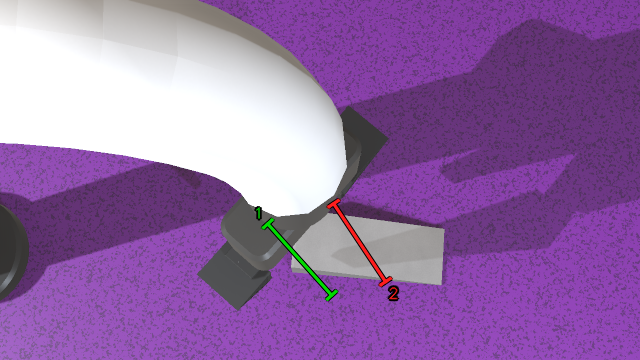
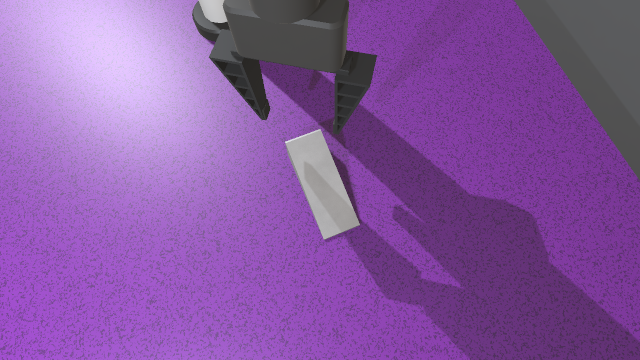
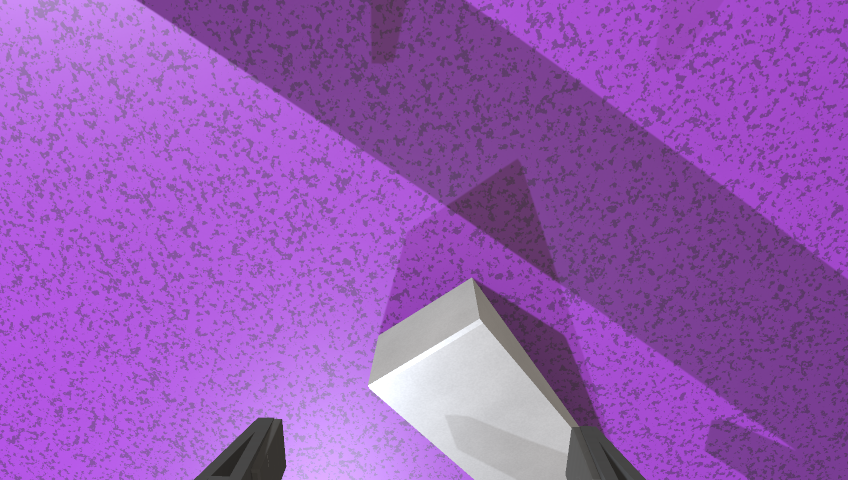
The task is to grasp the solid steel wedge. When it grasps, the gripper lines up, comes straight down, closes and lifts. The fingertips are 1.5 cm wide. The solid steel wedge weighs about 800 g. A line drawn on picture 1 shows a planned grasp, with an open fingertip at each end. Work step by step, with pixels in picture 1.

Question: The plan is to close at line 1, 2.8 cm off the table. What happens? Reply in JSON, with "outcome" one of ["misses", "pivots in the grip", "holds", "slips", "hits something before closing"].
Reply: Open fingertips: [267, 223] and [331, 295]
Way in: clear.
The fingers overlap it by 0.6 cm from their tips.
They meet a corner or a slope.
That's too steep for friction to hold.
Answer: {"outcome": "slips"}
